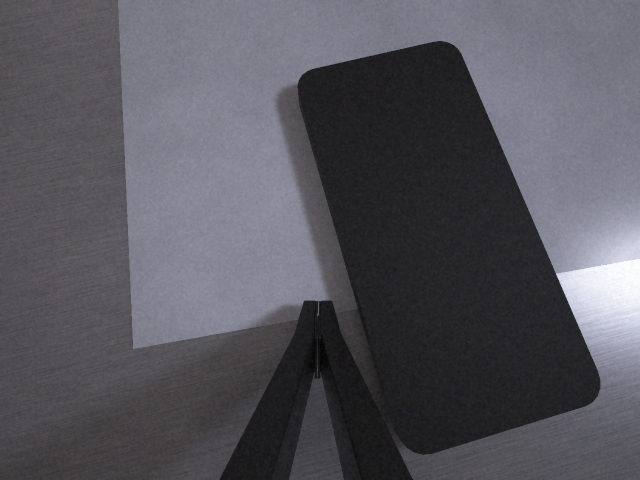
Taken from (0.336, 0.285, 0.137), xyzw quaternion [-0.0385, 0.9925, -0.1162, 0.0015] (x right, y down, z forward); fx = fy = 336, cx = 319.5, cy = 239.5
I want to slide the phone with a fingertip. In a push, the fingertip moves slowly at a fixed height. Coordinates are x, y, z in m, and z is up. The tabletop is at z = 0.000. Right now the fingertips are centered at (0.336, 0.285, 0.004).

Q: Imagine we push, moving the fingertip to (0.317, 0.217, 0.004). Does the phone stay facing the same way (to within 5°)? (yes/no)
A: no
